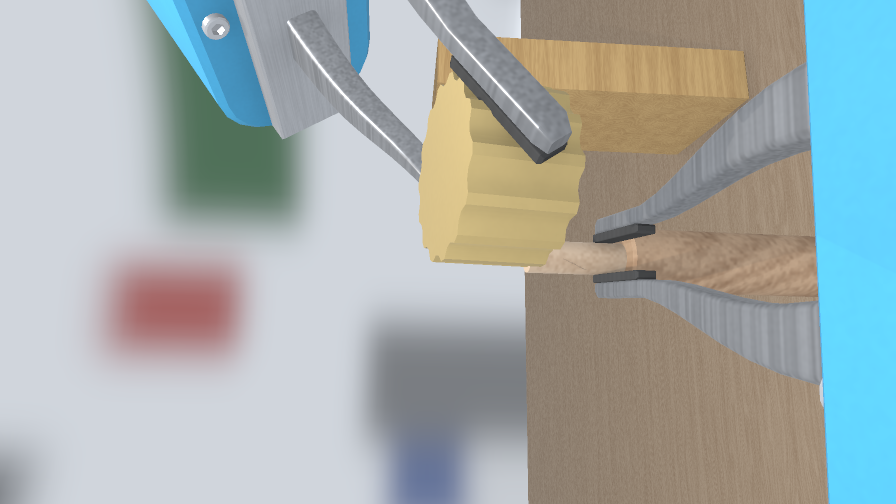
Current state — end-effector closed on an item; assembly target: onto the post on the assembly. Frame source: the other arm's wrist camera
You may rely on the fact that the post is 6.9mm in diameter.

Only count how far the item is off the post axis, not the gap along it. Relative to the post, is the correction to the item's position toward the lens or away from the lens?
Away from the lens
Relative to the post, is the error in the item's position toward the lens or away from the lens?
Toward the lens
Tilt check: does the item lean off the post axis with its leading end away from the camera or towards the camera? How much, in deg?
Away, 10°
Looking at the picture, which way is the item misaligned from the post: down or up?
Up
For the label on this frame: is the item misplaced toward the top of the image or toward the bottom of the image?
Top
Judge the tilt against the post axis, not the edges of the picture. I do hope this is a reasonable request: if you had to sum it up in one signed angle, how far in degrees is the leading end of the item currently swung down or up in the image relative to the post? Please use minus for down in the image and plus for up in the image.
-2°
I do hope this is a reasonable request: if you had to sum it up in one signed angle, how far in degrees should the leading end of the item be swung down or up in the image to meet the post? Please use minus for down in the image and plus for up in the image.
+2°
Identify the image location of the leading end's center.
(536, 179)
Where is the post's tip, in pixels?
(526, 256)
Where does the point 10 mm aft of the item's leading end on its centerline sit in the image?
(470, 172)
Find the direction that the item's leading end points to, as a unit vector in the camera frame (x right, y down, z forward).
[0.96, 0.06, 0.28]
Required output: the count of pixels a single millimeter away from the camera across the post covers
1.3
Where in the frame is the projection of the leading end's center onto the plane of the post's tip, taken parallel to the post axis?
(594, 182)
